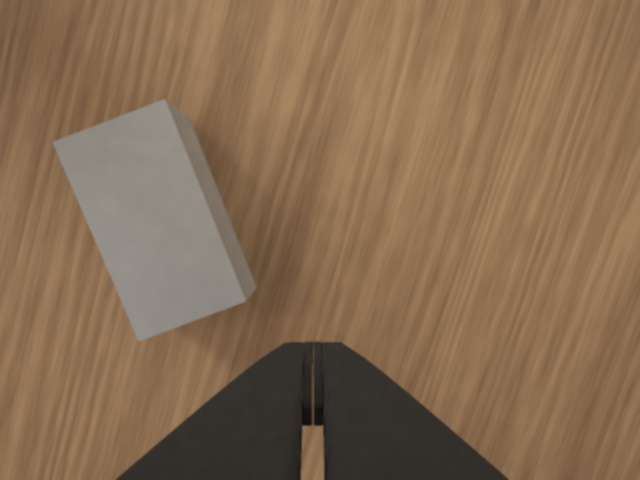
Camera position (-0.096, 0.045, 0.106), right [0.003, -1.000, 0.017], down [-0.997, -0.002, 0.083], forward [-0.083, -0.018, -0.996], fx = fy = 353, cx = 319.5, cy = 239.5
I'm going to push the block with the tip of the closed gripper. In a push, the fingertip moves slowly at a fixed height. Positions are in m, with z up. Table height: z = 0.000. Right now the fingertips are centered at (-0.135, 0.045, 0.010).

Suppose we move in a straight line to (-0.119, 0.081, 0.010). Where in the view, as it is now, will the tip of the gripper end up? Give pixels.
(183, 293)

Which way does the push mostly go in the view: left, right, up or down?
left

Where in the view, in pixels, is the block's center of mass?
(165, 222)

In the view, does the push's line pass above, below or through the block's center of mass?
Below it

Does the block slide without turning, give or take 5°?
No.

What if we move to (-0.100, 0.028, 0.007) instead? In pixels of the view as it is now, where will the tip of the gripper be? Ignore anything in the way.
(375, 227)
